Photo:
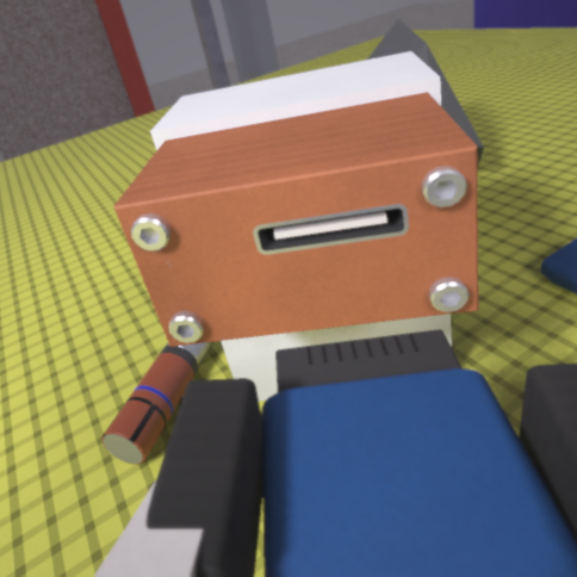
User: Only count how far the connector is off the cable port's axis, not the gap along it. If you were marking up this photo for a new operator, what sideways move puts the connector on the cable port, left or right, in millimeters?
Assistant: Left, 2.5 mm
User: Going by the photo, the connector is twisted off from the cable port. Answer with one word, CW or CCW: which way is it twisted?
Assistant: CW
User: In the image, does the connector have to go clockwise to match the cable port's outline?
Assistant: No.
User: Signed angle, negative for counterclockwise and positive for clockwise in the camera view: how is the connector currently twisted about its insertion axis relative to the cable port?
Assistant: 4°
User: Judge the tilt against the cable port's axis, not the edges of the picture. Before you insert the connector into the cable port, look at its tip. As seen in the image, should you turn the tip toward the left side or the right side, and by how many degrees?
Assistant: The right side, 5 degrees
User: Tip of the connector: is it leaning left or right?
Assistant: Left.
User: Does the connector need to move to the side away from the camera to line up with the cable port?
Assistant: No
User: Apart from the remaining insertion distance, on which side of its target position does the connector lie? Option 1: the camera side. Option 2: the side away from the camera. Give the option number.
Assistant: 2
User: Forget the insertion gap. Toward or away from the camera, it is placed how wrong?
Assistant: Too far away from the camera
